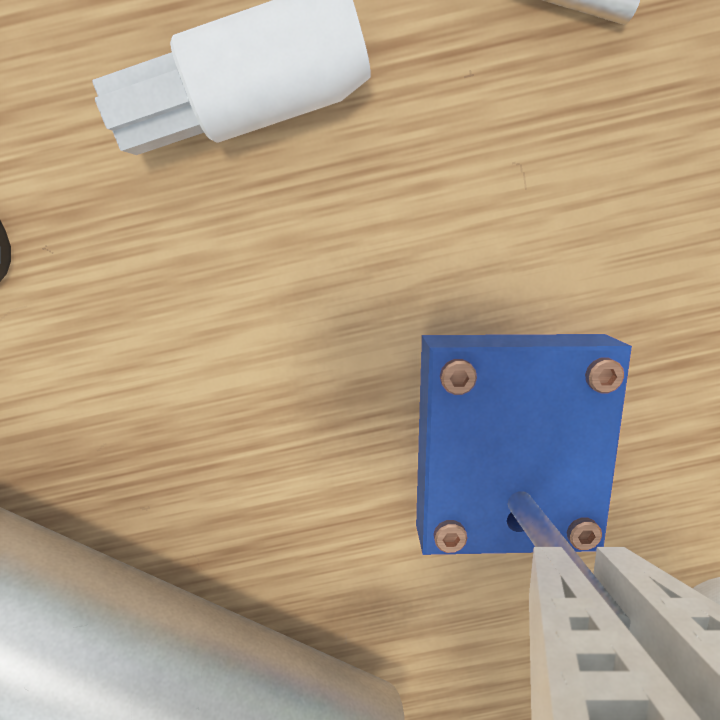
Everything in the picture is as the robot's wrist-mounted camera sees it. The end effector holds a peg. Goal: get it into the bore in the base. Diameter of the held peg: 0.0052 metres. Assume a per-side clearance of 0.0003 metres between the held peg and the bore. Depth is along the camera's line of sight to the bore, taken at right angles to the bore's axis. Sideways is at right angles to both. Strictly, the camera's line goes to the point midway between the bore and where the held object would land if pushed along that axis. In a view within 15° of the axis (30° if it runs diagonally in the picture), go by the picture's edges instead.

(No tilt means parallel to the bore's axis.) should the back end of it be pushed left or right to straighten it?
left
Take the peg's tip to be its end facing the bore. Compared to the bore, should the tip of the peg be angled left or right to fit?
Right.
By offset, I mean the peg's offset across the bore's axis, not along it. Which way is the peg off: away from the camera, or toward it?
toward
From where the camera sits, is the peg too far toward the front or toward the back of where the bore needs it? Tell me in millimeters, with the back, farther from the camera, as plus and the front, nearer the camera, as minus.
-4 mm
